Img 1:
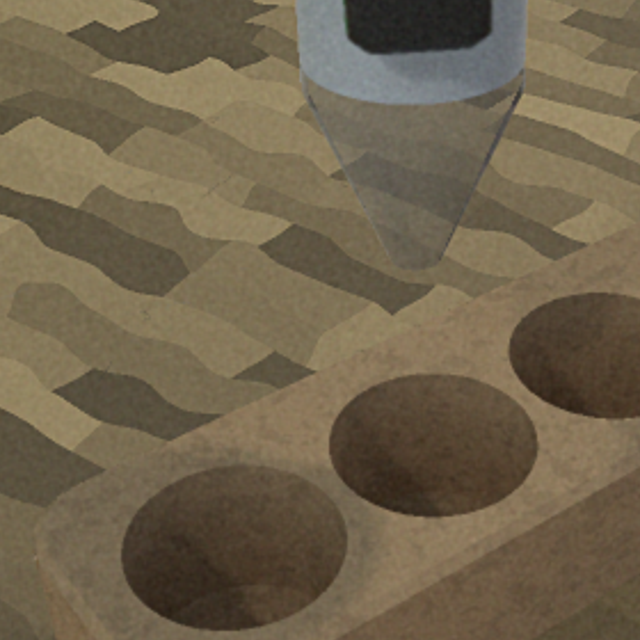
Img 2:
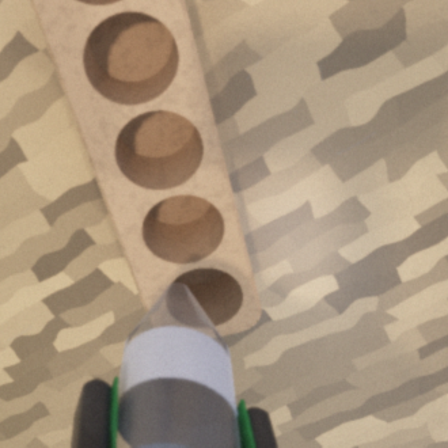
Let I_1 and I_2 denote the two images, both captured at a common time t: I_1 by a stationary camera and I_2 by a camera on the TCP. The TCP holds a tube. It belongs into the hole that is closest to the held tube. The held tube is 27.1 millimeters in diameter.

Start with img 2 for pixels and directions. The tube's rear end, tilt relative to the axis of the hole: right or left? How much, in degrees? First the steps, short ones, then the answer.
Leading end at [177, 291]
30 mm back along its center line: [175, 376]
If it were straight, that would be at [187, 379]
The difference has a component of 11.4 px left
At about 4.11 px/mm, that's 11.4 / 4.11 = 2.8 mm
Its rear end leans asin(2.8 / 30) = 5° that way, so its leading end points right
Final answer: Left, 5 degrees
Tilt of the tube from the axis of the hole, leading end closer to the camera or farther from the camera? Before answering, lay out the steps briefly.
Leading end at [177, 291]
30 mm back along its center line: [175, 376]
If it were straight, that would be at [187, 379]
The difference has a component of 3.6 px closer to the camera
At about 2.95 px/mm, that's 3.6 / 2.95 = 1.2 mm
Its rear end leans asin(1.2 / 30) = 2° that way, so its leading end points farther from the camera
Final answer: Farther
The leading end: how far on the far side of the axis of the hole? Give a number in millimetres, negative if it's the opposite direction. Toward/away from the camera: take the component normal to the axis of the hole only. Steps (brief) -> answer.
Img 2: leading end at [177, 291], hole at [183, 230]
Img 1: leading end at [415, 257], hole at [433, 441]
Let g be the gap along the axis, d the offset away from img 2's camera, and s the offset to the right in img 2
s ≈ -4.6 mm
In img 2 it looks 17.5 mm out along the axis: 0.59 g + 0.81 d + 0.02 s = 17.5
In img 1 it looks 24.2 mm out along the axis: 0.73 g - 0.34 d - 0.6 s = 24.2
Solving: g = 29.5 mm, d = 0.2 mm
Final answer: +0.2
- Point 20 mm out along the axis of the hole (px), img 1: [434, 332]
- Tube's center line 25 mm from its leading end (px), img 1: [412, 79]
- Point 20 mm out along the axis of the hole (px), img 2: [189, 267]
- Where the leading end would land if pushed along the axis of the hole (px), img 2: [170, 232]
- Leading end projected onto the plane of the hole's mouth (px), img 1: [416, 423]
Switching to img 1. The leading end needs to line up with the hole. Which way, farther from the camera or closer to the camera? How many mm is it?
Closer, 3.9 mm
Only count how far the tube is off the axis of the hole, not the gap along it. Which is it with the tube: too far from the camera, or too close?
Too far from the camera, 3.9 mm.
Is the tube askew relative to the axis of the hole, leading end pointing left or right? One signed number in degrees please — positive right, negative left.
+1
